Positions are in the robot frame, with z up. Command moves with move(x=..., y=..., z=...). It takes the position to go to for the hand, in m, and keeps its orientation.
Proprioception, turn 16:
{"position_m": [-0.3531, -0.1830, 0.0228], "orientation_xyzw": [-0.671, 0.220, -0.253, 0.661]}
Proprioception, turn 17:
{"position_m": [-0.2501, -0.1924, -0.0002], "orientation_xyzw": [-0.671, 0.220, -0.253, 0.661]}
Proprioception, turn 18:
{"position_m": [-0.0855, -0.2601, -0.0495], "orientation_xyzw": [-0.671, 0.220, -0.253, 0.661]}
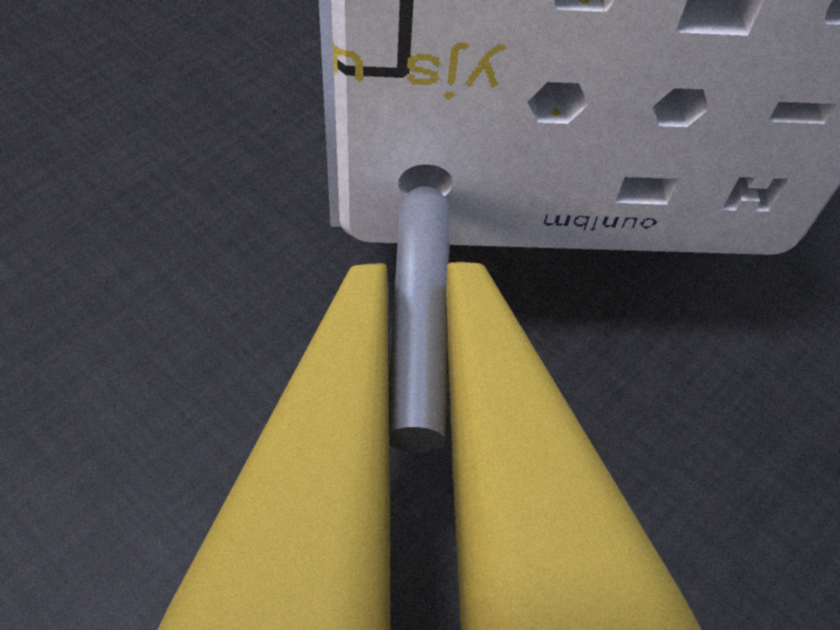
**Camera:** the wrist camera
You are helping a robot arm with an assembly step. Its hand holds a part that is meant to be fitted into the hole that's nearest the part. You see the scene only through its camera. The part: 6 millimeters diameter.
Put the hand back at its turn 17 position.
move(x=-0.2501, y=-0.1924, z=-0.0002)

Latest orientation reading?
[-0.671, 0.220, -0.253, 0.661]
